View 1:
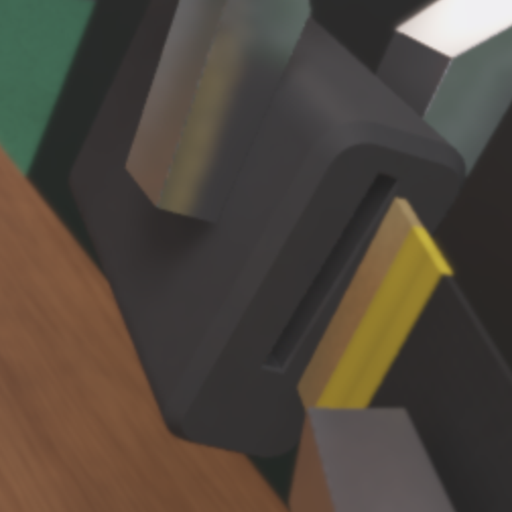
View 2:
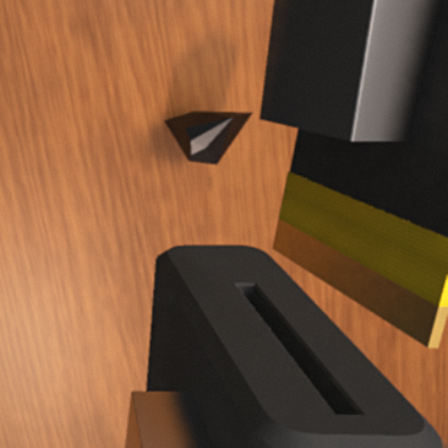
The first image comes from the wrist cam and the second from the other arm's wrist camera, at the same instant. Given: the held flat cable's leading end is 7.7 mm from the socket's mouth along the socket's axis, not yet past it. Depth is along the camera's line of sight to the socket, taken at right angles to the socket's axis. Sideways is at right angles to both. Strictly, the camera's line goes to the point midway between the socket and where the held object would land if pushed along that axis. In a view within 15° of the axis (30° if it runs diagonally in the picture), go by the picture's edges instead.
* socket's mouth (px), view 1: (328, 277)
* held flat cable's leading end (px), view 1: (348, 298)
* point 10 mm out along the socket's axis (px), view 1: (376, 343)
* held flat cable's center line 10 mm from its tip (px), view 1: (386, 378)
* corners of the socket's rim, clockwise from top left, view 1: (379, 175), (399, 180), (282, 370), (264, 366)
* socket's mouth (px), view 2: (288, 337)
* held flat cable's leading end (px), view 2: (341, 290)
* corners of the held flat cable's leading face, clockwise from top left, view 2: (272, 248), (279, 249), (437, 348), (427, 347)
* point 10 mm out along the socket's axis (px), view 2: (300, 259)
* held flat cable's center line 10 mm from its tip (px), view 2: (361, 201)
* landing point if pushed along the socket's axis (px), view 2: (330, 351)
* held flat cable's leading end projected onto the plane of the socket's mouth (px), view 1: (313, 249)
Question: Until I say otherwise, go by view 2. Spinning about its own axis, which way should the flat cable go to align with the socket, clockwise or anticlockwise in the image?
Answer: It should go clockwise.
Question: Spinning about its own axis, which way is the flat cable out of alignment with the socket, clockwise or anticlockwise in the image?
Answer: It's out anticlockwise.
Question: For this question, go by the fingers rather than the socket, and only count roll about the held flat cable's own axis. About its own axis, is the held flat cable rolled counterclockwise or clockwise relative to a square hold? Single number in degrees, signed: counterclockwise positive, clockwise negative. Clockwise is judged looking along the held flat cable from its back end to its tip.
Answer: -14
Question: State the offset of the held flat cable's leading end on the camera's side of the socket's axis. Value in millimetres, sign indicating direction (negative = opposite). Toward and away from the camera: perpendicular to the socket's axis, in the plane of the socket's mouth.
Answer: 0.6
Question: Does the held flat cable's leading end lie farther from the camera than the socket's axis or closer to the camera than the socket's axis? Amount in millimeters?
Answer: 0.6 mm closer
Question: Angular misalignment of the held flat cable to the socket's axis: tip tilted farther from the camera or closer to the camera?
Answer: closer
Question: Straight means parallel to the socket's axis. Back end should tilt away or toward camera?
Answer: toward
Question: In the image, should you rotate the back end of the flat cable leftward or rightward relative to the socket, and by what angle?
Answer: Leftward, 3°
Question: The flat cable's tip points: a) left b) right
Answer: a
